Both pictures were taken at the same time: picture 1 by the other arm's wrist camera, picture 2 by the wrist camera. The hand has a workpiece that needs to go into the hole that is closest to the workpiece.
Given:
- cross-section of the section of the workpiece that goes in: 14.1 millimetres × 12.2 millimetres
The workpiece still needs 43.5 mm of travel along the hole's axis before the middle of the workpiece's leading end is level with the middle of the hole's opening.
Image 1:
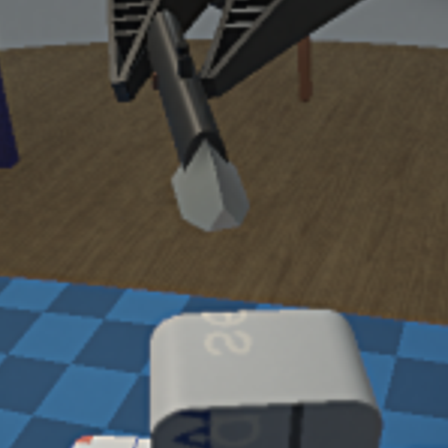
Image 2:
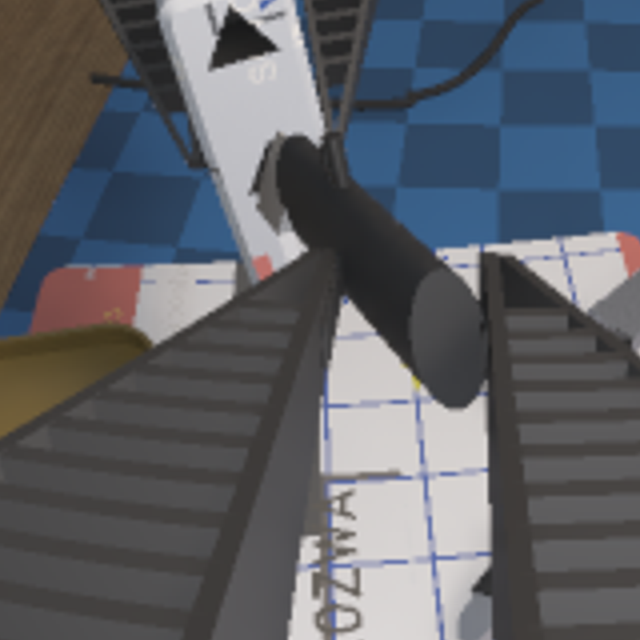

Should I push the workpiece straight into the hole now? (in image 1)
Not yet. Tilt the workpiece's tail end 7° right and 18° to the far side, pivoting on its tip. Roll it 4° counterclockwise, as seen from its tail end. Shift the workpiece 3 mm to the far side. Then slide it straight in.
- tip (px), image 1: (224, 222)
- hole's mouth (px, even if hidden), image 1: (244, 377)
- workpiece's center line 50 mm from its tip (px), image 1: (177, 80)
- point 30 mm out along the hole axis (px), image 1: (229, 272)
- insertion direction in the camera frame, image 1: [0.14, 0.64, -0.75]
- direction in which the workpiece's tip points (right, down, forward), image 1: [0.28, 0.82, -0.50]
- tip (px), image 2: (277, 159)
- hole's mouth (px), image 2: (239, 42)
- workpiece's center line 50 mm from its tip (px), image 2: (390, 281)
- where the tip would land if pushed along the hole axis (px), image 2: (236, 30)
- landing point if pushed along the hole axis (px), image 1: (244, 361)
